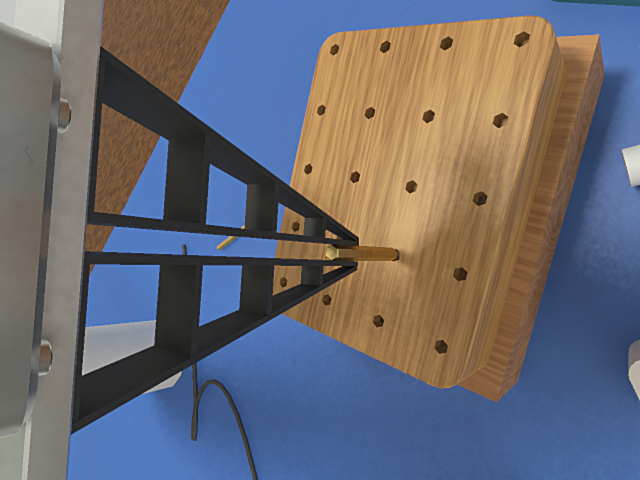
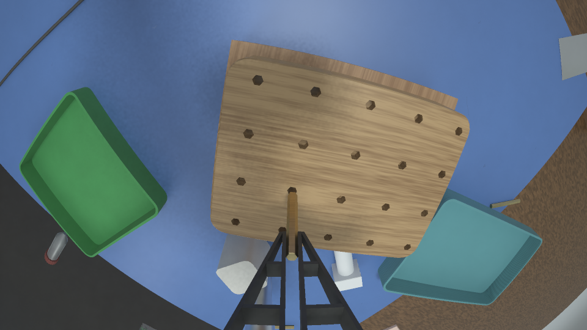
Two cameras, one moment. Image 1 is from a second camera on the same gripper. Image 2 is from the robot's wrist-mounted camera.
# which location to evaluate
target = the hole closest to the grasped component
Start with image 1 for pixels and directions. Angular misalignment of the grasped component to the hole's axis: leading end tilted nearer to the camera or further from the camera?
Further

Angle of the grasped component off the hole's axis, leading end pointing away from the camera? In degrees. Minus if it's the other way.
+4

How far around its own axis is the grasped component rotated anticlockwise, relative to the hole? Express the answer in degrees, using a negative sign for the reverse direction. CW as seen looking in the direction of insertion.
+12

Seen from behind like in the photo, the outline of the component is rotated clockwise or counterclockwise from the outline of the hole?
counterclockwise

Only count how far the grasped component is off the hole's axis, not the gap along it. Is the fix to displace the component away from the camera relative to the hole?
Yes
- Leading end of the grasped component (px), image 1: (392, 254)
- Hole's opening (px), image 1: (394, 255)
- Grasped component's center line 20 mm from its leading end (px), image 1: (370, 253)
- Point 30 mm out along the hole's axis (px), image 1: (356, 252)
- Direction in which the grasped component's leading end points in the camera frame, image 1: [0.55, 0.04, 0.83]
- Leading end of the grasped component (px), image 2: (292, 195)
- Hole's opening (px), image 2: (292, 191)
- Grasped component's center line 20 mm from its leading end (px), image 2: (292, 217)
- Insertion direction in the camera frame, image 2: [0.00, -0.42, 0.91]
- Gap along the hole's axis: 4 mm
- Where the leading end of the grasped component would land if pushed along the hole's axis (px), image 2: (292, 192)
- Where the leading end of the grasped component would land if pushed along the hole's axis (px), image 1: (396, 254)

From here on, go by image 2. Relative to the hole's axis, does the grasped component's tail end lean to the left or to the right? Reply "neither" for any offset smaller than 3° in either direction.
neither
